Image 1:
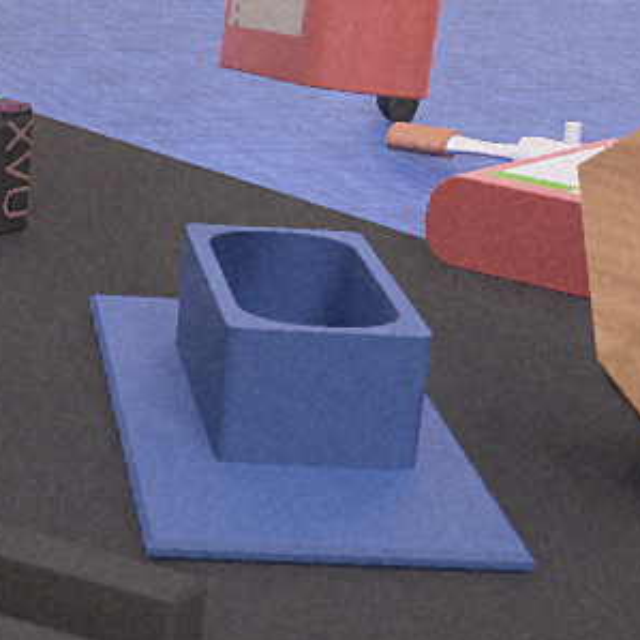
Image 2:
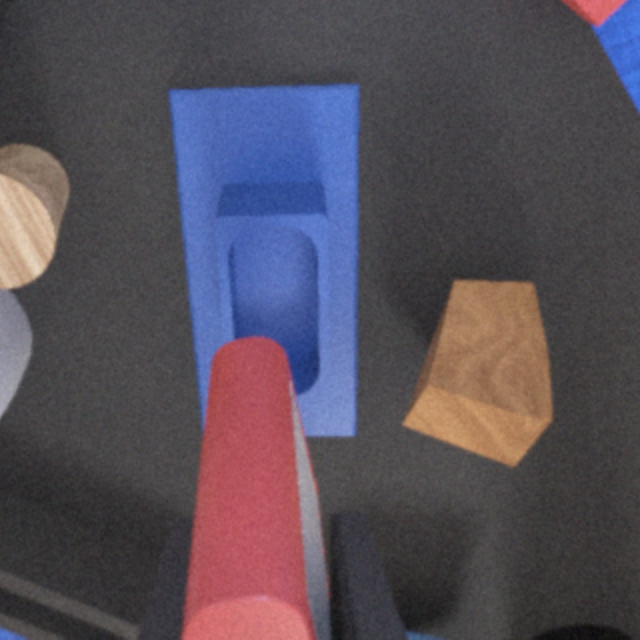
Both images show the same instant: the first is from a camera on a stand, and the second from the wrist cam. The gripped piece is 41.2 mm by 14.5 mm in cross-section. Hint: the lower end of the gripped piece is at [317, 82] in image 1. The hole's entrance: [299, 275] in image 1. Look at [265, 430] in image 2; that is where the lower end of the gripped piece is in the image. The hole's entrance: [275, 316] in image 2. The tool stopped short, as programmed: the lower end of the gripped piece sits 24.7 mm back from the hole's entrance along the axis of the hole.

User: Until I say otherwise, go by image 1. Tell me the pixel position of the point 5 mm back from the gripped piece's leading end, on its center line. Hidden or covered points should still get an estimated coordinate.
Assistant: [323, 37]

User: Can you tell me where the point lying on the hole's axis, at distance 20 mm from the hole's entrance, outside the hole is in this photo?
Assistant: [316, 110]

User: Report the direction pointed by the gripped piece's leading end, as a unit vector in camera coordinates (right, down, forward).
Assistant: [-0.11, 0.95, 0.28]

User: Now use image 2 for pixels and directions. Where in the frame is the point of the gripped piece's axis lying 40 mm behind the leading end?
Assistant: [269, 617]

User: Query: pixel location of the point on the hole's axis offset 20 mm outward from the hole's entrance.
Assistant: [273, 378]

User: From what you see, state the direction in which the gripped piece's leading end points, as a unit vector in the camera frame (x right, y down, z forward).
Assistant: [-0.02, -0.28, 0.96]

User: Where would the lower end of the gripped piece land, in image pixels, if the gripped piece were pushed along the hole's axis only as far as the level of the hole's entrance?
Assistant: [269, 348]

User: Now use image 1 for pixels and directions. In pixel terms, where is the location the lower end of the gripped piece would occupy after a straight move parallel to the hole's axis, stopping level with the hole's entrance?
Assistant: [295, 293]

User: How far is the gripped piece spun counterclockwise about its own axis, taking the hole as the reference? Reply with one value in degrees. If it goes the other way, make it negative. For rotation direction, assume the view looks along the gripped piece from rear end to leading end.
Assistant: 9

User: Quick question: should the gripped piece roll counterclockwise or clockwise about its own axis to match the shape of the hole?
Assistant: clockwise

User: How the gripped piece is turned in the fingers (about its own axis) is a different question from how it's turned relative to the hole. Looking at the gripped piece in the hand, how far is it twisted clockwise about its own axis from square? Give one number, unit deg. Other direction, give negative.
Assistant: -11

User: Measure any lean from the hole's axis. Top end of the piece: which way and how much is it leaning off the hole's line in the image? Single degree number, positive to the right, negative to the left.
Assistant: 2°

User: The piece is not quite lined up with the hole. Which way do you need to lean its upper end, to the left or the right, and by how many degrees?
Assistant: To the left, 2°

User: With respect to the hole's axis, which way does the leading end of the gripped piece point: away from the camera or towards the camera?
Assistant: towards

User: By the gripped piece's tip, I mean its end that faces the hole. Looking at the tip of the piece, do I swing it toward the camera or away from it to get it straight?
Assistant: Away

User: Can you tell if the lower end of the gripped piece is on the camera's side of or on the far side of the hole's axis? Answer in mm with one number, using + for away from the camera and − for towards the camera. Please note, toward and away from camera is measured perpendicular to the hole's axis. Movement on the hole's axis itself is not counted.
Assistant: -8.8

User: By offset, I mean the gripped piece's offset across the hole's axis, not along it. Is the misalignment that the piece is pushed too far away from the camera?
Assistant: No
